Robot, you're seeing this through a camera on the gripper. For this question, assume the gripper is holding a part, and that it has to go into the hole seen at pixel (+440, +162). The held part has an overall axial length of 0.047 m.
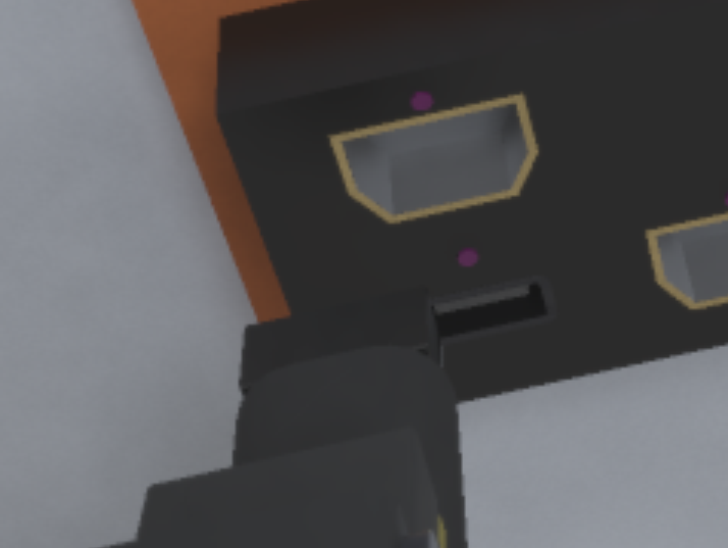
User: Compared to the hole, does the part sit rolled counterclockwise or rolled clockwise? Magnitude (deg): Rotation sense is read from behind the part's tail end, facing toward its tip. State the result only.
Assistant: 0°
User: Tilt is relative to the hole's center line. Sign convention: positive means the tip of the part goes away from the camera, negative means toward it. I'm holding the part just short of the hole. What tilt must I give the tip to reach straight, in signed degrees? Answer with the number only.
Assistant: -11
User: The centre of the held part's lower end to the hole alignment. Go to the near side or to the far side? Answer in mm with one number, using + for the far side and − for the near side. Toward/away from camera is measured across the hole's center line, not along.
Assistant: -4.9
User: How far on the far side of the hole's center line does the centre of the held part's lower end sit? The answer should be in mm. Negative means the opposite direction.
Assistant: 4.9
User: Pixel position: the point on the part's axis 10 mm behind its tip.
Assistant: (347, 425)
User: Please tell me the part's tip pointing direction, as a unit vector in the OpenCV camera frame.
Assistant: [-0.07, -0.36, 0.93]
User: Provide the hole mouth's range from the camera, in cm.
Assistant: 18.0 cm
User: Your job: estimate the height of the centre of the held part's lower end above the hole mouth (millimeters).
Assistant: 17.6
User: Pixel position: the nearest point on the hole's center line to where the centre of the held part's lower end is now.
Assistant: (455, 300)
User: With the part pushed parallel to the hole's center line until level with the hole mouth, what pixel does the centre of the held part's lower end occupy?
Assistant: (343, 209)
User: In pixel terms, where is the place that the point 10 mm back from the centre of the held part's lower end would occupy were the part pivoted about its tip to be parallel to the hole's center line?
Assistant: (352, 442)
